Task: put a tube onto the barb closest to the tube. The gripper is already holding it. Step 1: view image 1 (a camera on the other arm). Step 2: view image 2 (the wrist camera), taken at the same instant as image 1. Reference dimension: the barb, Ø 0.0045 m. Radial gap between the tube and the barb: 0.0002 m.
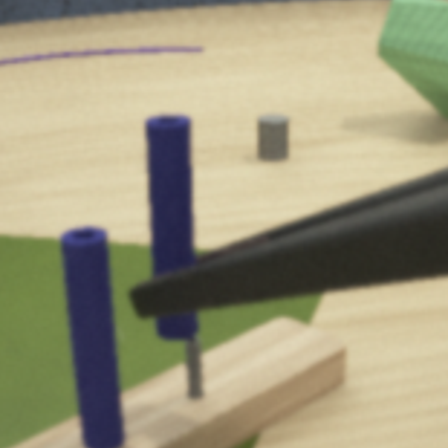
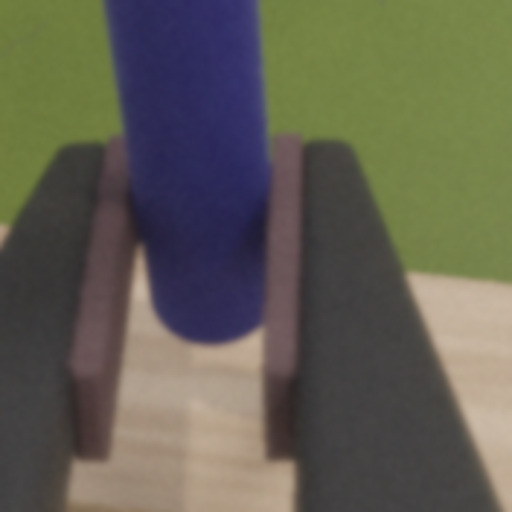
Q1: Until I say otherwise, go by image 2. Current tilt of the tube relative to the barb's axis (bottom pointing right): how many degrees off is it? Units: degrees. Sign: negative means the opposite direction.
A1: 0
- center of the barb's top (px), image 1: x=192, y=339
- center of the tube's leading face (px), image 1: x=177, y=332
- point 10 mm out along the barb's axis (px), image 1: x=190, y=302
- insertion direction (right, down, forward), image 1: [-0.04, 0.87, 0.48]
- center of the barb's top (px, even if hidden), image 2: x=290, y=316
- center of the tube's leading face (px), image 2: x=213, y=290
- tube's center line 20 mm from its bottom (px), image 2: x=197, y=147
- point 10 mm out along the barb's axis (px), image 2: x=286, y=249
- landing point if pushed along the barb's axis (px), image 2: x=217, y=320
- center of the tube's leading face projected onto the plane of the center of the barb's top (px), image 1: x=178, y=349

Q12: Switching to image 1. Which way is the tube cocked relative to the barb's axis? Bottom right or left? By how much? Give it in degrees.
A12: 0°
